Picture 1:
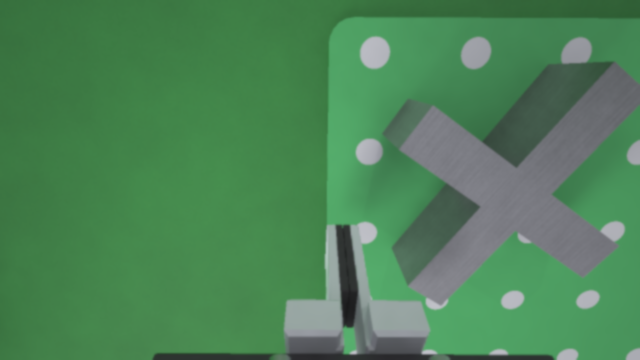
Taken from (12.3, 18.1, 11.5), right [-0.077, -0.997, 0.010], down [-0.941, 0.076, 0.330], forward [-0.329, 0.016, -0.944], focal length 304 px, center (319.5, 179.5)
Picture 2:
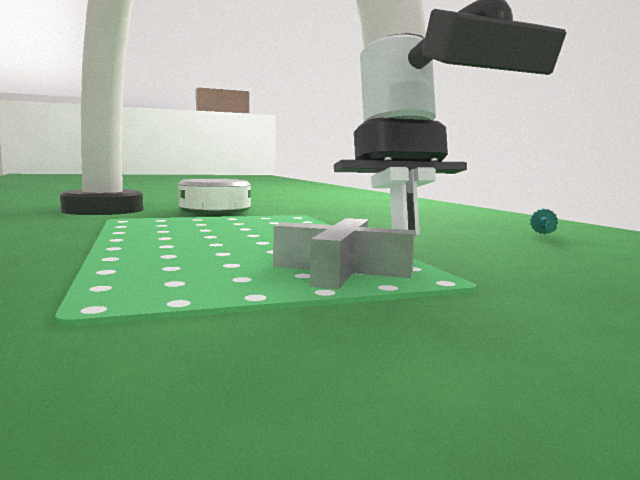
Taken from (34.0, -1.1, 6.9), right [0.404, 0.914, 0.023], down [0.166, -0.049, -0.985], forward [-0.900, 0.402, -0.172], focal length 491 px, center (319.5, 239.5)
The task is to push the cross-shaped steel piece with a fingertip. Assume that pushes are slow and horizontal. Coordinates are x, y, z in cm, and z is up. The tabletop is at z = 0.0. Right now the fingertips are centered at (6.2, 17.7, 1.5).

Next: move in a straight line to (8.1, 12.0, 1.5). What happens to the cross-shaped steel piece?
It slides along with almost no turn.

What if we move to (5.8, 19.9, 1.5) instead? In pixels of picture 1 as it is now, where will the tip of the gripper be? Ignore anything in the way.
(284, 255)

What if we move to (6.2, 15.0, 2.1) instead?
(418, 246)

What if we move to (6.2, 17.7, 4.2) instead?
(348, 291)

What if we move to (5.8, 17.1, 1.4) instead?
(357, 248)

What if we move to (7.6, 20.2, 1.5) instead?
(270, 214)
